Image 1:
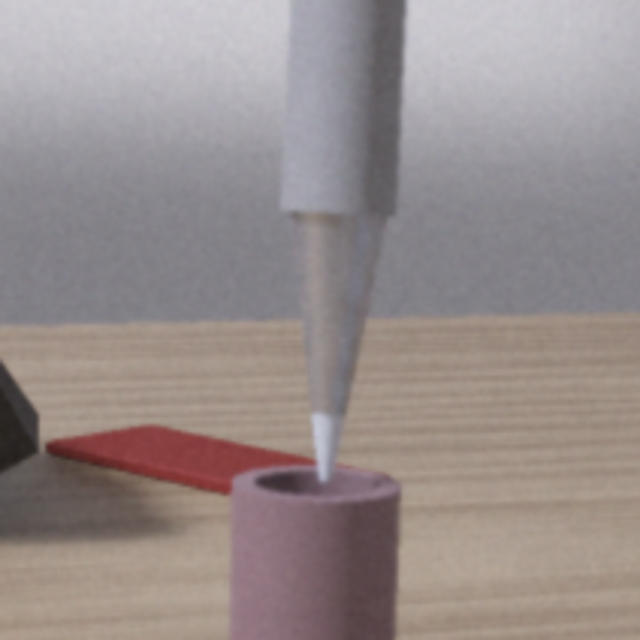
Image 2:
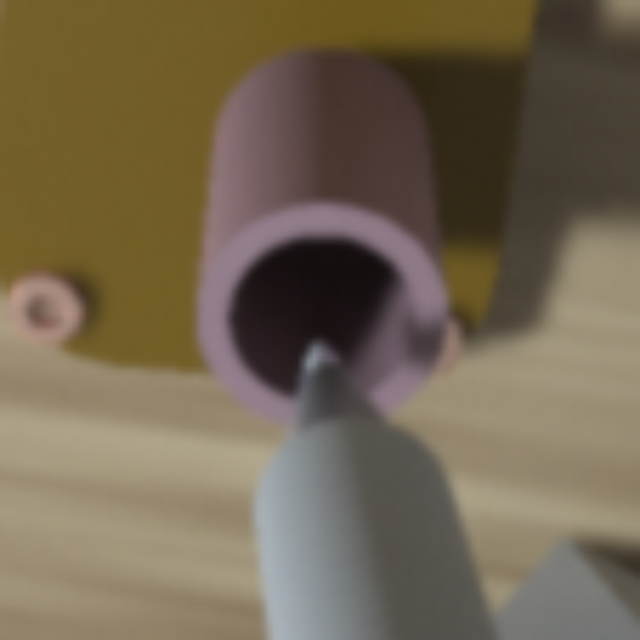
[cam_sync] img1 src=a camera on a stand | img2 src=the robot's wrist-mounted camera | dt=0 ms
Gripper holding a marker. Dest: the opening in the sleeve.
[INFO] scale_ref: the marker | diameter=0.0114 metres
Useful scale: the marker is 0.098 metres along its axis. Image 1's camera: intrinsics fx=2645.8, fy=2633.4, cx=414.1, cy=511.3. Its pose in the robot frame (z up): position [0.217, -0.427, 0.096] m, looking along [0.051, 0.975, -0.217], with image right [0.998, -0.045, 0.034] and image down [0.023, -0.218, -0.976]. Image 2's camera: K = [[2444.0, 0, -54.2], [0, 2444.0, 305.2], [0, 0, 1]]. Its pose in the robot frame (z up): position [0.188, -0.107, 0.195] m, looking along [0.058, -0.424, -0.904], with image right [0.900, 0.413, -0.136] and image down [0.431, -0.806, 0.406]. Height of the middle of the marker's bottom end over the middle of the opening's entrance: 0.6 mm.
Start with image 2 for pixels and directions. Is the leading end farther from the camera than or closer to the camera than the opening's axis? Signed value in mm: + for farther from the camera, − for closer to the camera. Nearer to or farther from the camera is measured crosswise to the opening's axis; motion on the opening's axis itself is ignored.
2.1
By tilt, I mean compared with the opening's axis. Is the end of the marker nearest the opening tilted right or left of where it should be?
left
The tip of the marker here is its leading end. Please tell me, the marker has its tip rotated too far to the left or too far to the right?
Too far to the left.
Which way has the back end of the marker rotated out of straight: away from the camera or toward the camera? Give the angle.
Toward the camera, 5°
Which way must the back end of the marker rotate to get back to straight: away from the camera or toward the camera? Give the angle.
Away from the camera, 5°
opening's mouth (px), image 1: [316, 483]
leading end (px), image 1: [326, 480]
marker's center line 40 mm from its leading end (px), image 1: [345, 75]
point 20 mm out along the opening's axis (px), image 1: [322, 285]
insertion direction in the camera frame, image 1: [-0.03, 0.98, 0.22]
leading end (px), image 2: [320, 351]
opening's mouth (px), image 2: [321, 320]
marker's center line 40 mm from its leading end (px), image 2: [375, 610]
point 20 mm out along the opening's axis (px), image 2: [322, 455]
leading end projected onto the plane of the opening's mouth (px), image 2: [320, 347]
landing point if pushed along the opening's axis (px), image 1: [325, 487]
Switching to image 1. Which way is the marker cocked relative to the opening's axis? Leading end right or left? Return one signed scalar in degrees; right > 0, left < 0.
-1
